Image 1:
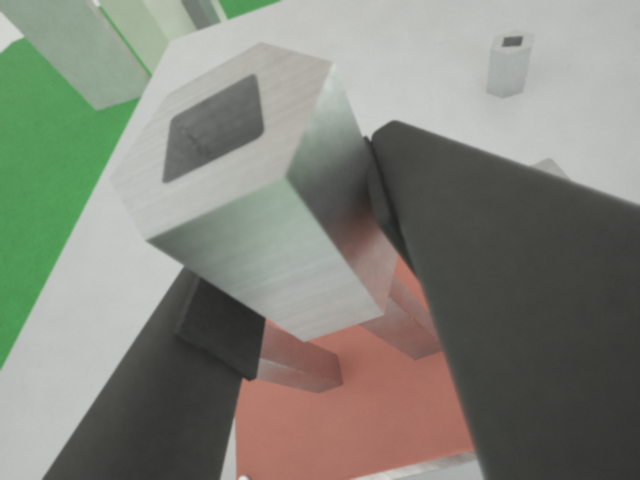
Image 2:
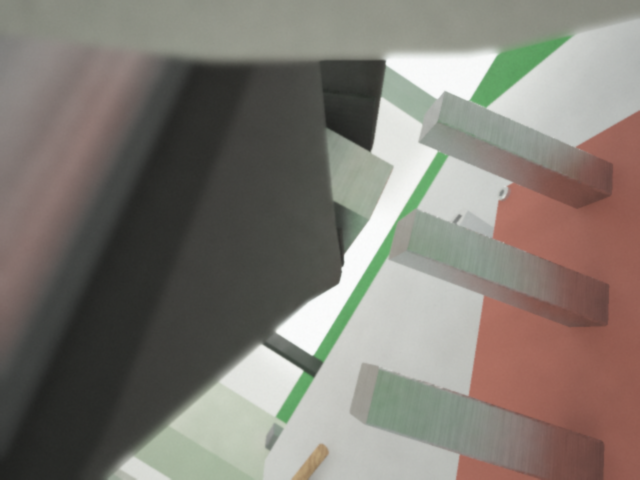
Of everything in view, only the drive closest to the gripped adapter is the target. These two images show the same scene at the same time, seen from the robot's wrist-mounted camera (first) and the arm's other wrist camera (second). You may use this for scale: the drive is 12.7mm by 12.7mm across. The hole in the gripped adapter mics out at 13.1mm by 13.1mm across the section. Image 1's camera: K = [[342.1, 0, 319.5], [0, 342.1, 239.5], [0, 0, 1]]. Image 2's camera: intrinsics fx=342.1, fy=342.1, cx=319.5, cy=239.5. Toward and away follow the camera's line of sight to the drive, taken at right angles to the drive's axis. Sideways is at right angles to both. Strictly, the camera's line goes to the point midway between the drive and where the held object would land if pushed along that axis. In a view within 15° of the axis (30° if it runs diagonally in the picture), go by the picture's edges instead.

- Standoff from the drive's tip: 13 mm
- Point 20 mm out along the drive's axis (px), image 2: (335, 209)
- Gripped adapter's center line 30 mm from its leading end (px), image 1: (247, 168)
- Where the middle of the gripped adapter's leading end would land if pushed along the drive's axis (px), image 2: (408, 229)
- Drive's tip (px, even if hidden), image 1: (350, 276)
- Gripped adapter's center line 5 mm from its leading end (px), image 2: (347, 203)
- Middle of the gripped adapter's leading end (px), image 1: (328, 266)
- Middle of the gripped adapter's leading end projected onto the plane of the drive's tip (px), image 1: (356, 289)
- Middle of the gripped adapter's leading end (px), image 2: (363, 212)
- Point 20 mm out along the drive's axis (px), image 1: (305, 238)
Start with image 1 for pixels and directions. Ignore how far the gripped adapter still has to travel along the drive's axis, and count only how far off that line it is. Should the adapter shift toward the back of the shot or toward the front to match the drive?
Toward the back
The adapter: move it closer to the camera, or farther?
Farther
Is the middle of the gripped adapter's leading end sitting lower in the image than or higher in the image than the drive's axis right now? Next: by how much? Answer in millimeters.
Lower, 1 mm
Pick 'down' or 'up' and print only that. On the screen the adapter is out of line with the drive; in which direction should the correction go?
up
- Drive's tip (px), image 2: (401, 235)
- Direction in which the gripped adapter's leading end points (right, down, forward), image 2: [0.88, 0.47, 0.07]
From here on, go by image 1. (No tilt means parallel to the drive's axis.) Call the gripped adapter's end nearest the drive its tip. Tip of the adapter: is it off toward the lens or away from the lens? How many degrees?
Away from the lens, 4.6°
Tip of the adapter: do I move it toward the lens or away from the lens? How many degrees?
Toward the lens, 4.6°
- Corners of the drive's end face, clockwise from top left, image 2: (397, 222), (417, 207), (407, 250), (387, 260)
